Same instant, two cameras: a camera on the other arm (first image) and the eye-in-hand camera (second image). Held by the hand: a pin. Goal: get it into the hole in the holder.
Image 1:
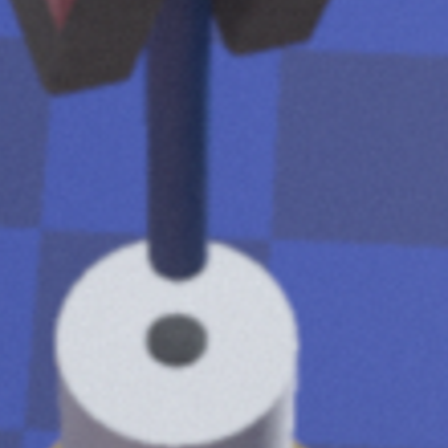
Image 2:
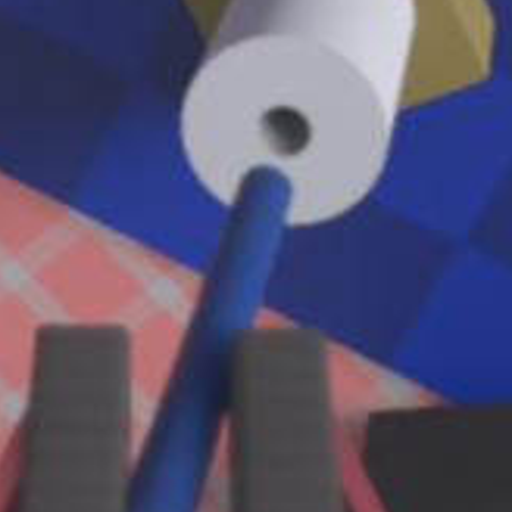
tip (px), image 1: (178, 256)
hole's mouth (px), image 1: (176, 340)
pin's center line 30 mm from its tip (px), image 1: (178, 20)
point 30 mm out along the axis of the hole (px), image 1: (177, 122)
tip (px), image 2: (265, 190)
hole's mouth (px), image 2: (283, 131)
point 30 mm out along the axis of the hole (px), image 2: (230, 291)
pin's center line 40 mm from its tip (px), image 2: (178, 449)
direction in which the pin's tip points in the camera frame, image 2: [0.22, -0.35, 0.91]
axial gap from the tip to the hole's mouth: 12 mm
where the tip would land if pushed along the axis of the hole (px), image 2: (285, 131)
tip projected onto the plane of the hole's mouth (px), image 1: (178, 339)
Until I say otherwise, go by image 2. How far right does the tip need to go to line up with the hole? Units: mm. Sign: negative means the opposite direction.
0
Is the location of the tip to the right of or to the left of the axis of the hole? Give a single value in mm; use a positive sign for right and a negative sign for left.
0
